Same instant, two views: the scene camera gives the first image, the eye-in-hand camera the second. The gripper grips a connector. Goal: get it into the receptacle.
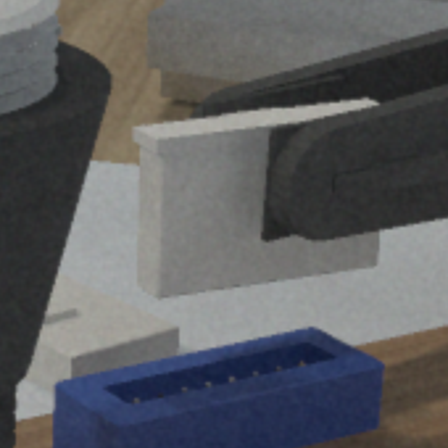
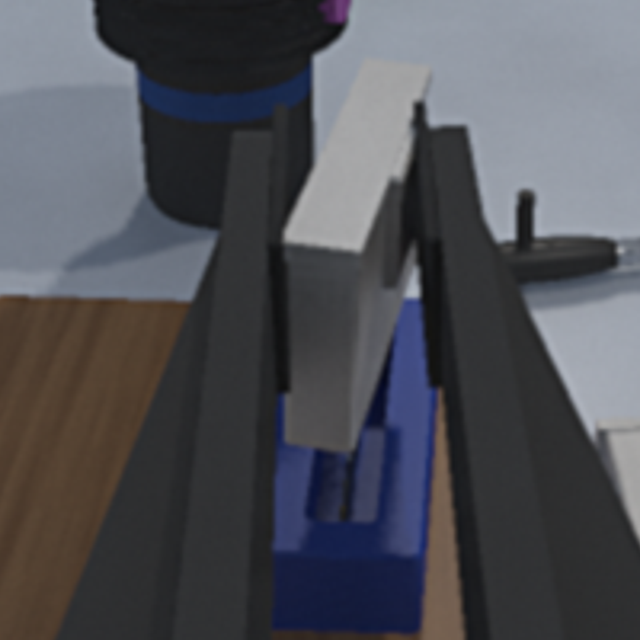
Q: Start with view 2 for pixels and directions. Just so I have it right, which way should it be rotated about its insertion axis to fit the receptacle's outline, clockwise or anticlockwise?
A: Anticlockwise

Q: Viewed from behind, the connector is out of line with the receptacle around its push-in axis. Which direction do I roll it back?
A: Counterclockwise

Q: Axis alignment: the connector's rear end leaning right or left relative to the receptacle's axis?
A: Right

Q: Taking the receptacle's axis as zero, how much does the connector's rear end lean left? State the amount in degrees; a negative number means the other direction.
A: -2

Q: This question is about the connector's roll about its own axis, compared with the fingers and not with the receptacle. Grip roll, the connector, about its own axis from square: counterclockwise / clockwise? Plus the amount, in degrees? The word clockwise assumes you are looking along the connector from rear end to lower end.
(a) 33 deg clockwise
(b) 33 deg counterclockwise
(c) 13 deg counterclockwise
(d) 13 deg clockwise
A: d

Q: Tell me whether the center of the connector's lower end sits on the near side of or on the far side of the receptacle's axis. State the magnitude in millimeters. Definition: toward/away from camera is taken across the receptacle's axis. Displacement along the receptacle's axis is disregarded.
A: Near side, 6.3 mm

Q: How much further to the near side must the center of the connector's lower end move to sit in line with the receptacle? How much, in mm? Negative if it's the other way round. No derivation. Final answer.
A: -6.3
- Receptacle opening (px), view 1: [221, 372]
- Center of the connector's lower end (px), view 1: [258, 276]
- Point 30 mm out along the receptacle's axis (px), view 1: [234, 173]
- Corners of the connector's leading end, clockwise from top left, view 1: [134, 286], [354, 254], [379, 266], [156, 299]
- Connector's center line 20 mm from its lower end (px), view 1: [264, 141]
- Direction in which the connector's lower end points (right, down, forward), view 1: [0.01, 0.92, 0.38]
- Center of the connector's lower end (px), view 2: [356, 343]
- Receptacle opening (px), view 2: [353, 411]
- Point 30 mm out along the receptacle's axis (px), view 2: [349, 173]
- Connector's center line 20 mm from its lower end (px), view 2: [362, 175]
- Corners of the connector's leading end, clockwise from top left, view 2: [359, 249], [418, 257], [352, 455], [283, 445]
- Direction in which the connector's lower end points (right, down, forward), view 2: [-0.05, 0.85, 0.53]
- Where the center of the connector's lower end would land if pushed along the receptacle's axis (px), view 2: [357, 446]
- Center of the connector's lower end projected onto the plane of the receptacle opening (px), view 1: [252, 362]
